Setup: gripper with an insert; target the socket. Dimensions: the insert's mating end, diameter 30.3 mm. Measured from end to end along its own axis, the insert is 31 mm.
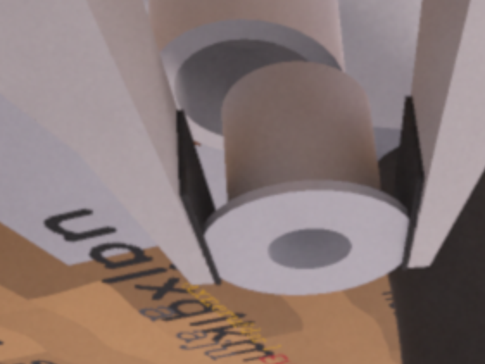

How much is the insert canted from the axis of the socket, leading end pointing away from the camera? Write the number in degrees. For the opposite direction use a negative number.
0
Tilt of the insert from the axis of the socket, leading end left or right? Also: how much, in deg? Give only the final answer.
Left, 1 degree
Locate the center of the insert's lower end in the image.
[297, 115]
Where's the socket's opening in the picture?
[250, 94]
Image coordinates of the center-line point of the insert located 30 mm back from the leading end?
[309, 245]
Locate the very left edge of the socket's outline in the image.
[175, 96]
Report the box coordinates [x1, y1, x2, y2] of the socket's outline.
[174, 39, 324, 140]
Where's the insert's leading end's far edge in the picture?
[298, 159]
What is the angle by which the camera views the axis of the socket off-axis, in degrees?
51 degrees
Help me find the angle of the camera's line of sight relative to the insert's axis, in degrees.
52 degrees
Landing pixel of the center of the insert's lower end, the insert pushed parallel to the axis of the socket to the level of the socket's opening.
[295, 92]
